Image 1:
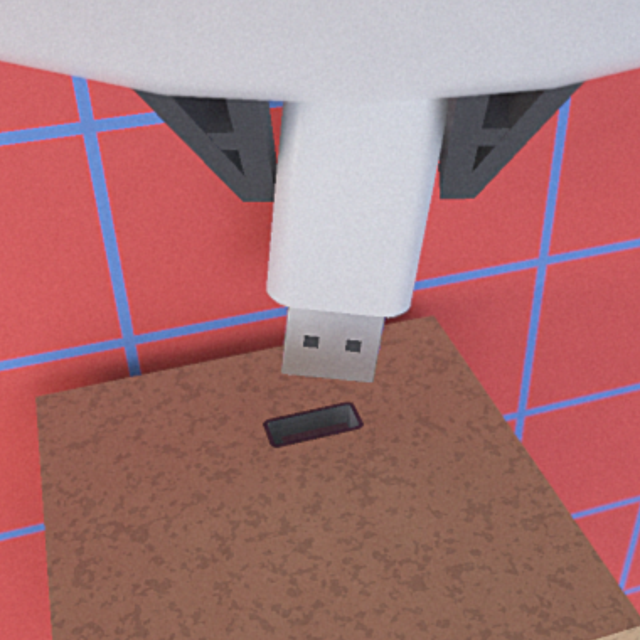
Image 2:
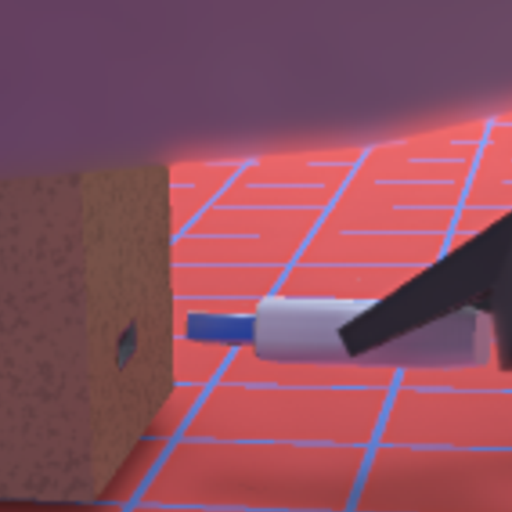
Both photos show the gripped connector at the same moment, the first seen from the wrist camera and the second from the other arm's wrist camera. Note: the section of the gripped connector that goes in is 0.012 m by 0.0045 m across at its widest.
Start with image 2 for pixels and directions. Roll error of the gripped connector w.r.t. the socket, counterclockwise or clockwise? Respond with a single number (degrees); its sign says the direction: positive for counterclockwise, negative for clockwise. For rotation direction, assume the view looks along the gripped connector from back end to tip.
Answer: -18
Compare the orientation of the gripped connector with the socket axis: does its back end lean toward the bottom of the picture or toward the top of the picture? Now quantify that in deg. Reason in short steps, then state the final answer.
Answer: Tip at (197, 328)
30 mm back along its center line: (381, 335)
If it were straight, that would be at (386, 330)
The difference has a component of 4.5 px toward the bottom of the picture
At about 6.46 px/mm, that's 4.5 / 6.46 = 0.7 mm
Its back end leans asin(0.7 / 30) = 1° that way, so its tip points toward the top of the picture
Answer: down, 1°
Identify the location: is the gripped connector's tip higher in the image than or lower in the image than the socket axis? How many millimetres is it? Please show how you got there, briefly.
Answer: Tip at (197, 328), socket at (126, 344)
Gap along the axis ≈ 12.2 mm
Pushed straight in, it lands at (124, 327)
Its miss has a component of 16.4 px toward the top of the picture
Scale that way ≈ 6.1 px/mm
Offset = 16.4 / 6.1 = 2.7 mm
Answer: higher, 2.7 mm
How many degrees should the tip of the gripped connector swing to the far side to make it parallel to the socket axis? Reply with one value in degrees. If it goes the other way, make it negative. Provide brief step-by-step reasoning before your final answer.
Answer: If it were straight, the gripped connector would be seen about 79° from end-on
It's seen about 71° from end-on
Its back end leans 79 - 71 = 8° to the near side, so its tip points to the far side
Answer: -8
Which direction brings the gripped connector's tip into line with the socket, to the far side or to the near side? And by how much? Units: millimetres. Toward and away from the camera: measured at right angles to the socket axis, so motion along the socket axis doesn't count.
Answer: far side, 2.2 mm
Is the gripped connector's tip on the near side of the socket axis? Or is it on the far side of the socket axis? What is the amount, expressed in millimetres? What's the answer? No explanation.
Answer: near side, 2.2 mm
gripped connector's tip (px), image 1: (327, 368)
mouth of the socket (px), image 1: (313, 424)
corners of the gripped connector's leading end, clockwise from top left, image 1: (282, 353), (372, 362), (373, 384), (280, 374)
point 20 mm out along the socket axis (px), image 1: (308, 308)
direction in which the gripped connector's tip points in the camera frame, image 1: [-0.12, 0.82, 0.56]
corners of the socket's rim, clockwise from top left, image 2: (134, 321), (135, 348), (119, 368), (118, 340)
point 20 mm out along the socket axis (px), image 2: (247, 346)
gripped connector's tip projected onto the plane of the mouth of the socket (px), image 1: (329, 436)
